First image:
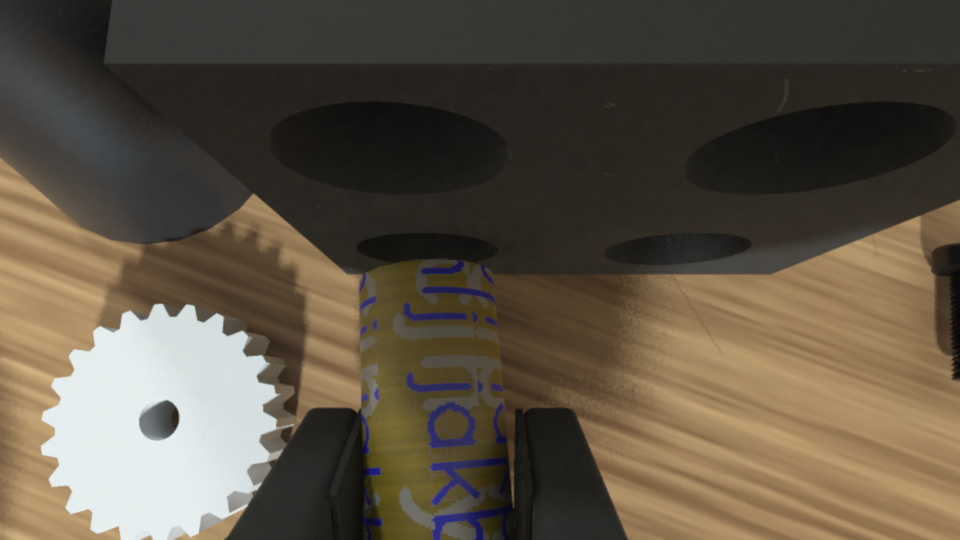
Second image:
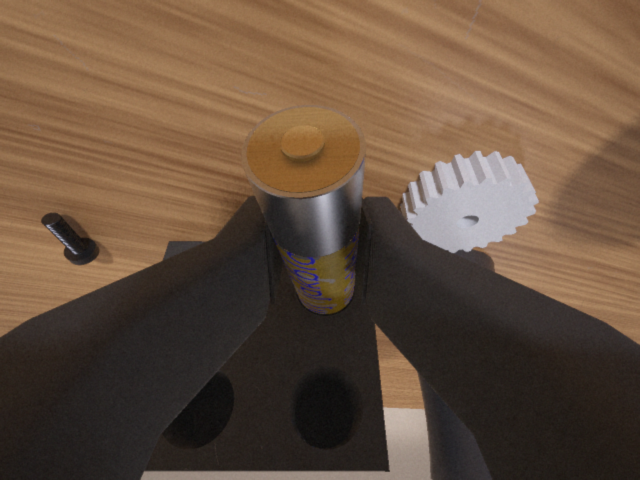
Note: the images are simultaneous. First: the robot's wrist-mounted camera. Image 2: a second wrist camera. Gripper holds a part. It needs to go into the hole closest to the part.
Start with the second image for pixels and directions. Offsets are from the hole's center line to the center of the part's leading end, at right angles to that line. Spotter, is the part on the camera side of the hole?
Yes
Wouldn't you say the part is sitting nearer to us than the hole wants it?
Yes
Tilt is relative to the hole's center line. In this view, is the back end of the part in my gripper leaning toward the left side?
Yes
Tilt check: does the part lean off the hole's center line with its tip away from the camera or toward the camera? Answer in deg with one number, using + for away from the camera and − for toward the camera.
+6
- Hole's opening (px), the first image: (428, 250)
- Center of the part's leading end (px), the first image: (426, 278)
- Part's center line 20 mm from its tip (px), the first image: (433, 407)
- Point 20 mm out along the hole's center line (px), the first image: (425, 375)
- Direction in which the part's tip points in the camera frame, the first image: [-0.08, -0.95, 0.30]
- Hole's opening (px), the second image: (325, 287)
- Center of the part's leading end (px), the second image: (325, 286)
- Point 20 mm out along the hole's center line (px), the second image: (326, 261)
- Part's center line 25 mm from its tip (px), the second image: (320, 257)
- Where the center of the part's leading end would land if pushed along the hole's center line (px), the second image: (325, 291)
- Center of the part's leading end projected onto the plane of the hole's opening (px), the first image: (427, 248)
